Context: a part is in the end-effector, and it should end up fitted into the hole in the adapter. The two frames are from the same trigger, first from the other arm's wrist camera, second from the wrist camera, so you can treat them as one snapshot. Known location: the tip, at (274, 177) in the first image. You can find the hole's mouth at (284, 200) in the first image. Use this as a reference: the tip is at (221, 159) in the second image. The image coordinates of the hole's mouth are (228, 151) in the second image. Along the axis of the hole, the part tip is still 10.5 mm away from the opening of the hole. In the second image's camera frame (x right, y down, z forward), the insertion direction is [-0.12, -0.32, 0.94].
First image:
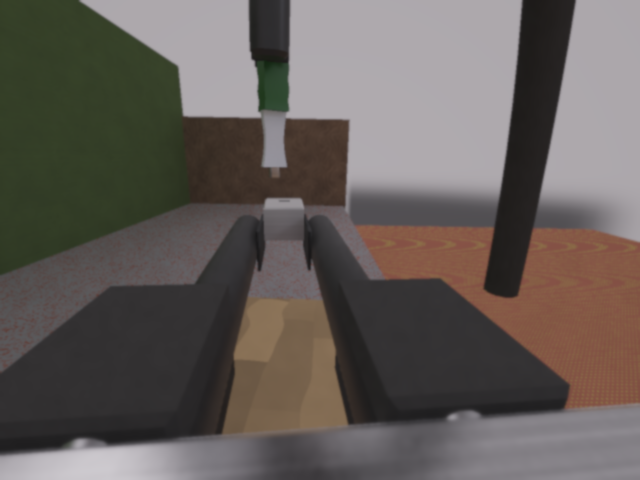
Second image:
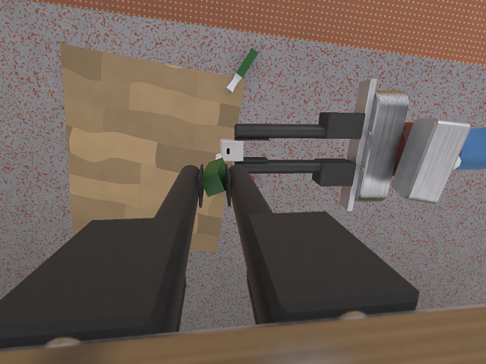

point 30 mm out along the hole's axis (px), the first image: (283, 137)
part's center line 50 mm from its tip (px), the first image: (272, 68)
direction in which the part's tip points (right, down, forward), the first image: [-0.02, 0.97, 0.26]
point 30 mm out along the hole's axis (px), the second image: (231, 158)
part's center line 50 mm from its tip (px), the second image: (216, 174)
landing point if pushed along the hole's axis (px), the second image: (220, 156)
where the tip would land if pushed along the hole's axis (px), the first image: (274, 197)

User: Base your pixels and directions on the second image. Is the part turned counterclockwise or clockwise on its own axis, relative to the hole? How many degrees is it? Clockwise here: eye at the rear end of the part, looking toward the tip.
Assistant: Can't tell exactly from this view: somewhere between 14° clockwise and 28° counterclockwise. I'd look again from closer, or from another side.

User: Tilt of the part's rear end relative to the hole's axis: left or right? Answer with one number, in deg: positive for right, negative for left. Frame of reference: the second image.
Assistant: -6

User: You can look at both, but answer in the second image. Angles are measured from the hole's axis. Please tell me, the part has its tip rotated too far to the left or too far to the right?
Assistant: Too far to the right.

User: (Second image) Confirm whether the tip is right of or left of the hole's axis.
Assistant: left

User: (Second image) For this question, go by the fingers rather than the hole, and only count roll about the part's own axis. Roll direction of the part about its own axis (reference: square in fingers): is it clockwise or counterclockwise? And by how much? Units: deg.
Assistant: Can't tell exactly from this view: probably between 14° counterclockwise and 56° counterclockwise. I'd look again from closer, or from another side.

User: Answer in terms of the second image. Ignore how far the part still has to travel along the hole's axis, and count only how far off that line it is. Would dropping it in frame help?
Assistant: No

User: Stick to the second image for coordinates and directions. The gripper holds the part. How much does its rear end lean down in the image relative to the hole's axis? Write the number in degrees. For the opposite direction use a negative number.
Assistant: 0

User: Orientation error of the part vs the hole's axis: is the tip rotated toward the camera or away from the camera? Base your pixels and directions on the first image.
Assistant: toward
